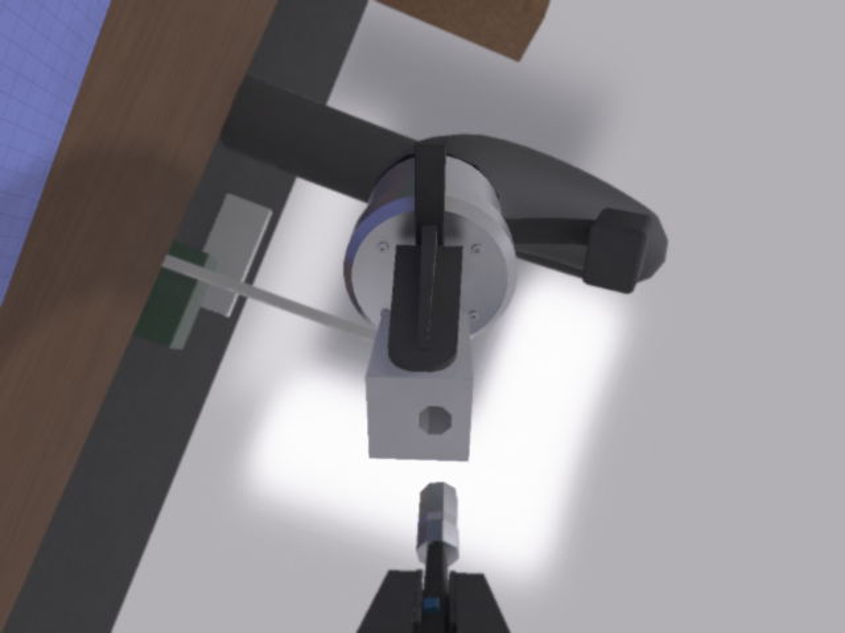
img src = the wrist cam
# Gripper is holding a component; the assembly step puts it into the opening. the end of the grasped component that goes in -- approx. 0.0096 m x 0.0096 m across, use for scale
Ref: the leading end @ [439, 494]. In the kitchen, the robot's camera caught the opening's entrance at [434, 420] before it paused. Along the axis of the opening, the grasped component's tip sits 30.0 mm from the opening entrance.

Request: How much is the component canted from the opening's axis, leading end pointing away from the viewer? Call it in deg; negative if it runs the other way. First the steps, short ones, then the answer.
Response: Leading end at [439, 494]
30 mm back along its center line: [436, 601]
If it were straight, that would be at [437, 591]
The difference has a component of 11.8 px away from the viewer
At about 3.36 px/mm, that's 11.8 / 3.36 = 3.5 mm
Its rear end leans asin(3.5 / 30) = 7° that way, so its leading end points toward the viewer
So: -7

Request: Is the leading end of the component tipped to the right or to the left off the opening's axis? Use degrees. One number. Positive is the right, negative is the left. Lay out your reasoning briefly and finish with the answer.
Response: Leading end at [439, 494]
30 mm back along its center line: [436, 601]
If it were straight, that would be at [437, 591]
The difference has a component of 0.0 px to the right
At about 4.68 px/mm, that's 0.0 / 4.68 = 0.0 mm
Its rear end leans asin(0.0 / 30) = 0° that way
So: 0

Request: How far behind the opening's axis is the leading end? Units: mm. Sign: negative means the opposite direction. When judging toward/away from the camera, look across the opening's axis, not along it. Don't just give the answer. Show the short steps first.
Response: Leading end at [439, 494], opening at [434, 420]
Gap along the axis ≈ 30.0 mm
Pushed straight in, it lands at [440, 427]
Its miss has a component of 6.5 px away from the viewer
Scale that way ≈ 2.72 px/mm
Offset = 6.5 / 2.72 = 2.4 mm
So: 2.4

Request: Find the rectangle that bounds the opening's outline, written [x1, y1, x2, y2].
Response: [418, 406, 451, 434]

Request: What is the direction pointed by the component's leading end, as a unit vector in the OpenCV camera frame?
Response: [0.04, -0.51, 0.86]
